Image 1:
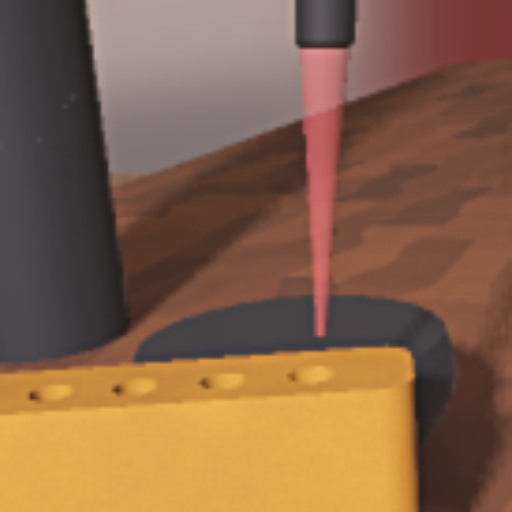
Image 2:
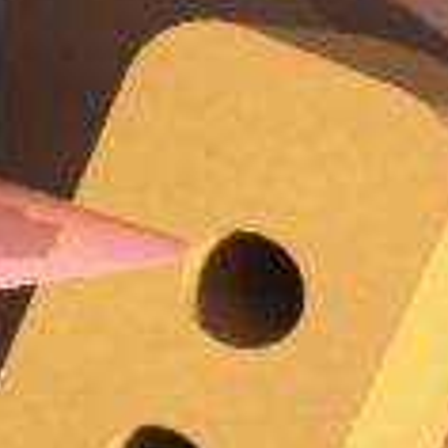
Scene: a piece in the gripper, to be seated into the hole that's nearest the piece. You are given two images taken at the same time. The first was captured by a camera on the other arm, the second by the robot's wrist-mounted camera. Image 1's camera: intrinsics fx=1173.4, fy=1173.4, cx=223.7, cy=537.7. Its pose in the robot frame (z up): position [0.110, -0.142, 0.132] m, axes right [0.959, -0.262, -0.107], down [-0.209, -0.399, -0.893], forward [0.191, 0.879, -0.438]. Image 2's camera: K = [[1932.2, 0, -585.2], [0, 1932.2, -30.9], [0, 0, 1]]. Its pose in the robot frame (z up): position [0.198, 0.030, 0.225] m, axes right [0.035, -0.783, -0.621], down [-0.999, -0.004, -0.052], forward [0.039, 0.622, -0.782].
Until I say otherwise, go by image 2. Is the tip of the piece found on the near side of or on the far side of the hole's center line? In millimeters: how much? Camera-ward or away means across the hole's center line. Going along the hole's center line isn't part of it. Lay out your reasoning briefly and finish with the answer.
Image 2: tip at (177, 249), hole at (243, 289)
Image 1: tip at (320, 335), hole at (312, 374)
Let g be the gap along the axis, d the offset away from image 2's camera, and s the offset downward in image 2
s ≈ -4.4 mm
In image 2 it looks 3.6 mm out along the axis: 0.28 g + 0.96 d + 0.04 s = 3.6
In image 1 it looks 7.7 mm out along the axis: 0.95 g + 0.25 d - 0.19 s = 7.7
Solving: g = 6.7 mm, d = 2.0 mm
So: Far side, 2.0 mm
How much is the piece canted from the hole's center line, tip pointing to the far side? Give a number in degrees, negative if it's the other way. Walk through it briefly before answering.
If it were straight, the piece would be seen about 17° from end-on
It's seen about 16° from end-on
Its tail end leans 17 - 16 = 1° to the near side, so its tip points to the far side
So: 1
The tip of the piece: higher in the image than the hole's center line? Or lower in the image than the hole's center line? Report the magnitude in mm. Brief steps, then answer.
Tip at (177, 249), hole at (243, 289)
Gap along the axis ≈ 6.7 mm
Pushed straight in, it lands at (202, 244)
Its miss has a component of 54.1 px toward the top of the picture
Scale that way ≈ 12.38 px/mm
Offset = 54.1 / 12.38 = 4.4 mm
So: Higher, 4.4 mm
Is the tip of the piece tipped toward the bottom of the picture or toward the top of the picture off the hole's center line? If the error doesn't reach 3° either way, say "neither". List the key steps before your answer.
Tip at (177, 249)
30 mm back along its center line: (47, 238)
If it were straight, that would be at (41, 275)
The difference has a component of 34.7 px toward the top of the picture
At about 14.83 px/mm, that's 34.7 / 14.83 = 2.3 mm
Its tail end leans asin(2.3 / 30) = 4° that way, so its tip points toward the bottom of the picture
So: Down
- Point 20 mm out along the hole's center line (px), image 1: (305, 277)
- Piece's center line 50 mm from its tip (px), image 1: (324, 71)
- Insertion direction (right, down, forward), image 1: [0.11, 0.89, 0.44]
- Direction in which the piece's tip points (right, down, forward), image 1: [0.02, 0.90, 0.43]
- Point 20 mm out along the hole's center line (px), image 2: (166, 310)
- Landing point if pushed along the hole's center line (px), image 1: (323, 367)
